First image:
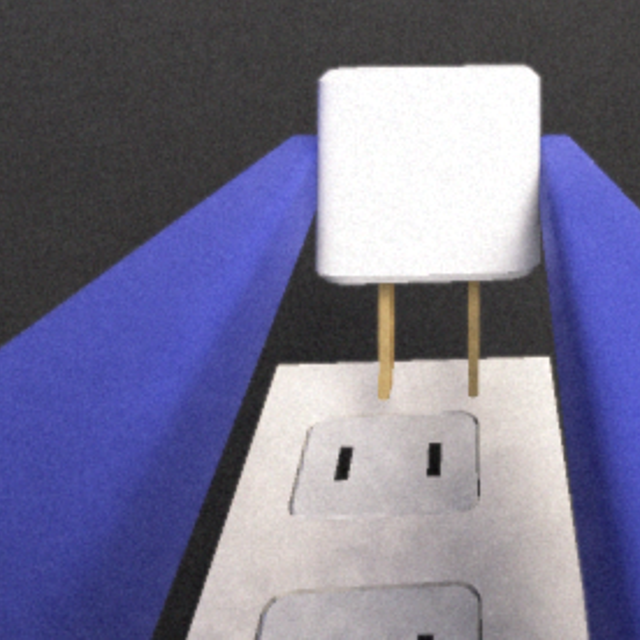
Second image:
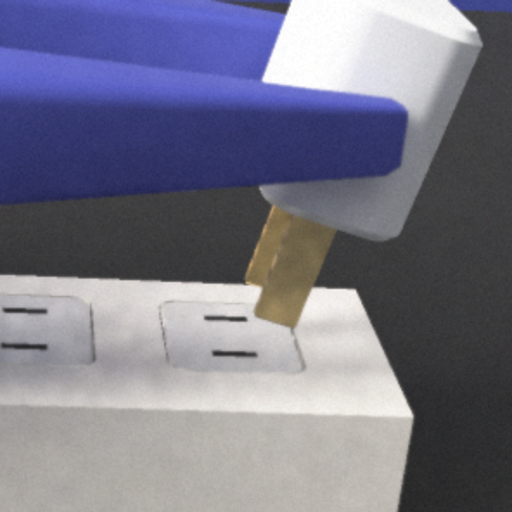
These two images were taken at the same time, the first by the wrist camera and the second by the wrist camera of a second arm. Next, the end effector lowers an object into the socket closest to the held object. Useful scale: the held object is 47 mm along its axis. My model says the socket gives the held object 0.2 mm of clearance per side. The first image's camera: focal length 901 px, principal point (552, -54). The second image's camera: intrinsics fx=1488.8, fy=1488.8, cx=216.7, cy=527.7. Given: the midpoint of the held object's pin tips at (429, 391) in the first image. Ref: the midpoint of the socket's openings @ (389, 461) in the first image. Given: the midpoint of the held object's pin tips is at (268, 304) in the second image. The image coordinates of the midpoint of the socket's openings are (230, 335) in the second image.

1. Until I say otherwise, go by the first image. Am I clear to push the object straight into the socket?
No. Tilt the object's upper end 15° toward the viewer, pivoting on its tip. Shift the object 5.7 mm to the left and 4.0 mm toward the viewer. Then push it straight in.
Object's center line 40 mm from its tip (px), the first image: (431, 113)
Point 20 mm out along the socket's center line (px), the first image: (389, 332)
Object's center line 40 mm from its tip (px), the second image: (376, 37)
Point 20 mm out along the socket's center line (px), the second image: (242, 208)
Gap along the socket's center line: 7.6 mm
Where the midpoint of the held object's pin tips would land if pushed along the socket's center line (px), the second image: (263, 352)
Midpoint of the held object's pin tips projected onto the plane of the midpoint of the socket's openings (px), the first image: (429, 438)
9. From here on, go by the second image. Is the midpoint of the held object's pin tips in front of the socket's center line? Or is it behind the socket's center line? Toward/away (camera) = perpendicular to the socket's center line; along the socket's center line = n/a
In front
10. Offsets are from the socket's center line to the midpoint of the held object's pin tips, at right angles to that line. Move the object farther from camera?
Yes
